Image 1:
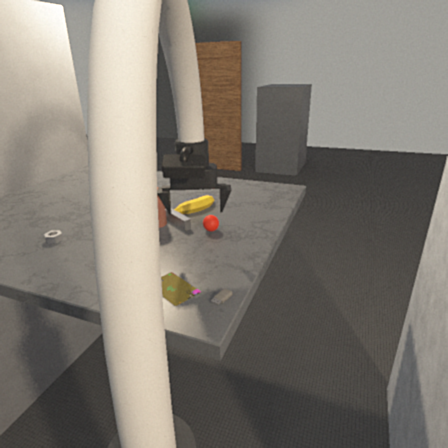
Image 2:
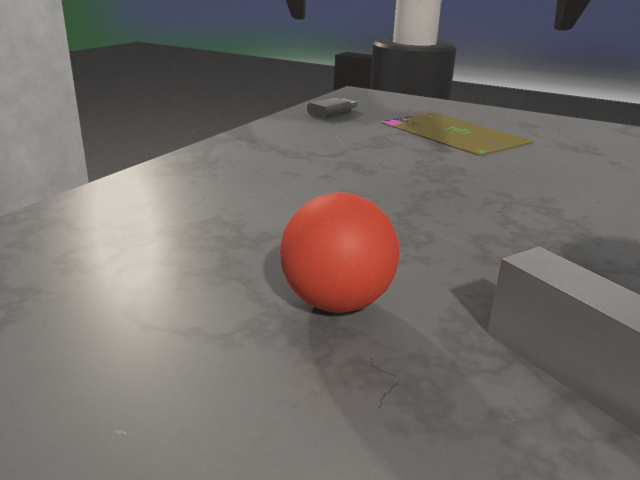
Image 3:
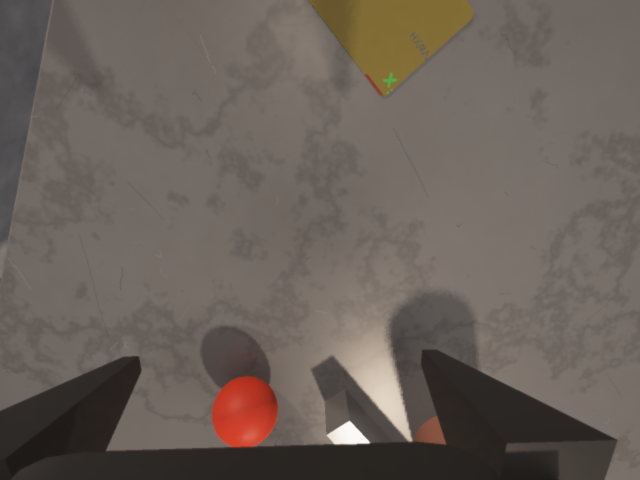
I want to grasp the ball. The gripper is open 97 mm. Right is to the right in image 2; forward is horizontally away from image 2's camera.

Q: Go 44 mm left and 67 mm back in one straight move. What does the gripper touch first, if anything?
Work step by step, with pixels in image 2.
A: Path of the gripper's tip: (429, 24) to (315, 44)
Height above the table: 79 mm to 79 mm
Nothing is in the way.
Answer: Nothing
